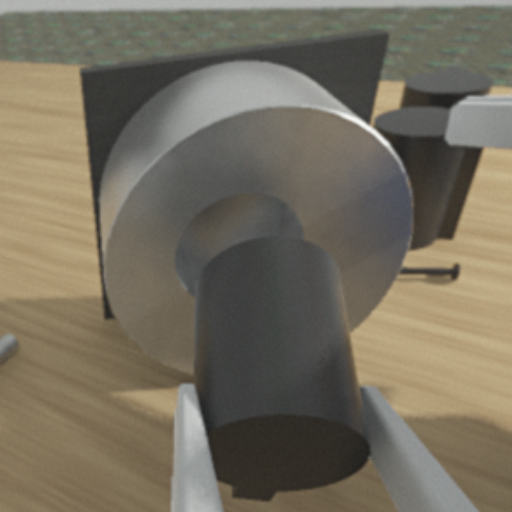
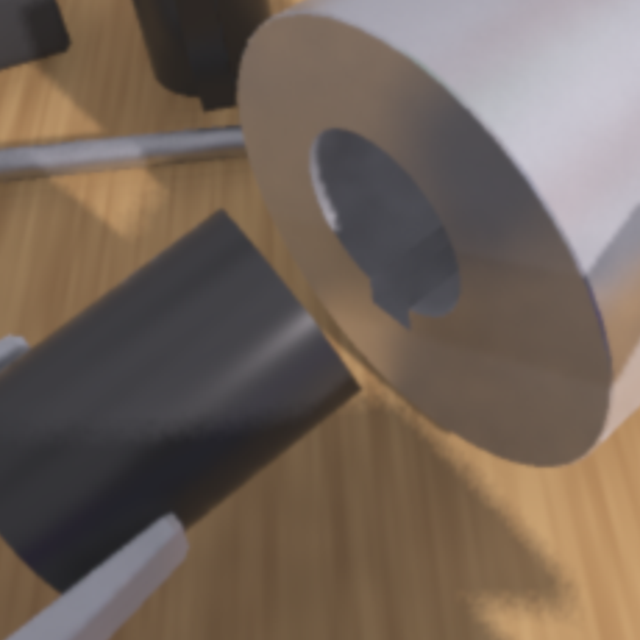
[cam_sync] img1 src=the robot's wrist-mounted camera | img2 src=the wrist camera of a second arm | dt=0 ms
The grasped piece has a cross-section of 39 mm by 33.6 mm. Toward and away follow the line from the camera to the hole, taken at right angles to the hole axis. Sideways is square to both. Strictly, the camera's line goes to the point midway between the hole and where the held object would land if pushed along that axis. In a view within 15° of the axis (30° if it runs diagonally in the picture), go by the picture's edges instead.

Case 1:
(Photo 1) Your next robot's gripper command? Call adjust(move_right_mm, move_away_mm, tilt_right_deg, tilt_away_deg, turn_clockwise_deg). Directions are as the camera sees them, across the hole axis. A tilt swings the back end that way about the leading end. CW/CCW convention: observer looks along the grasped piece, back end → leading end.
adjust(-2.4, 0.0, 14, -10, -7)
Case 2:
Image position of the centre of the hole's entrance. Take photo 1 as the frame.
[238, 254]
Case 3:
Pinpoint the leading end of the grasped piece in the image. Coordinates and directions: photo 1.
[265, 288]
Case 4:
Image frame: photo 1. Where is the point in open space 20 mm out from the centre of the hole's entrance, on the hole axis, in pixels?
[255, 293]
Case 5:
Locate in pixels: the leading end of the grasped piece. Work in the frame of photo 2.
[291, 299]
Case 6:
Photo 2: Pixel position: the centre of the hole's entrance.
[381, 225]
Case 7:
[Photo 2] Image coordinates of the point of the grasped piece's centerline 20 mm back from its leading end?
[178, 385]
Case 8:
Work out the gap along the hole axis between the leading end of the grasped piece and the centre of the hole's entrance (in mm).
20
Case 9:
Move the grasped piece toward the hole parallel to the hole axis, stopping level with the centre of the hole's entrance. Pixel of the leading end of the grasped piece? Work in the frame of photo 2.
[390, 227]
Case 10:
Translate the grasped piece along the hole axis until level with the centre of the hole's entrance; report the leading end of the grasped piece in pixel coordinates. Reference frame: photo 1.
[247, 250]
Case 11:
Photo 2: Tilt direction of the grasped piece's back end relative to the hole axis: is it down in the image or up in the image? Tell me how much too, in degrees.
2.1 deg down
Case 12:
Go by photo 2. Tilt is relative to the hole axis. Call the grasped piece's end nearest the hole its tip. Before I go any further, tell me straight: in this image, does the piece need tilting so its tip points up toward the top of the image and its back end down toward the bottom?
No
